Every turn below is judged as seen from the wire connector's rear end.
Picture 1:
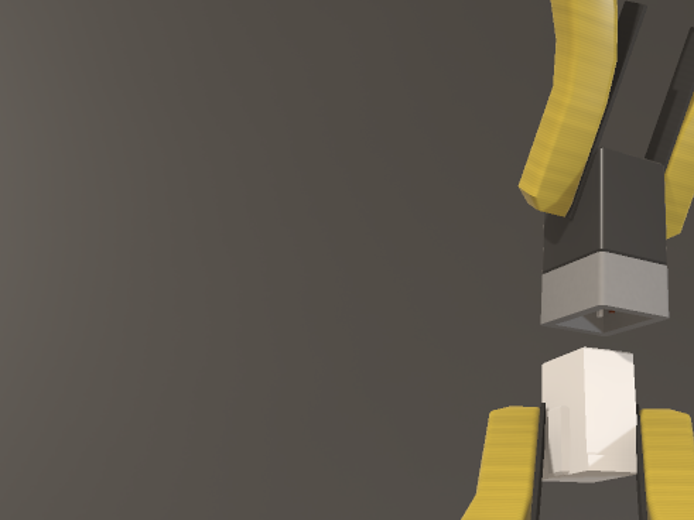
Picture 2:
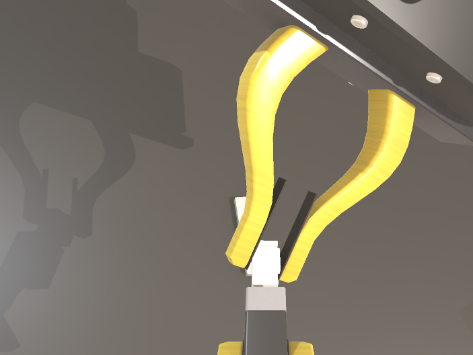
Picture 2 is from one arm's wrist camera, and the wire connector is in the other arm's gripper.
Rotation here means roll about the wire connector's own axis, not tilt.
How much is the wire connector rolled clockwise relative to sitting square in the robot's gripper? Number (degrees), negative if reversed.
31.9

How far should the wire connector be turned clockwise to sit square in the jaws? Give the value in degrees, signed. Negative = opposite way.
-31.9
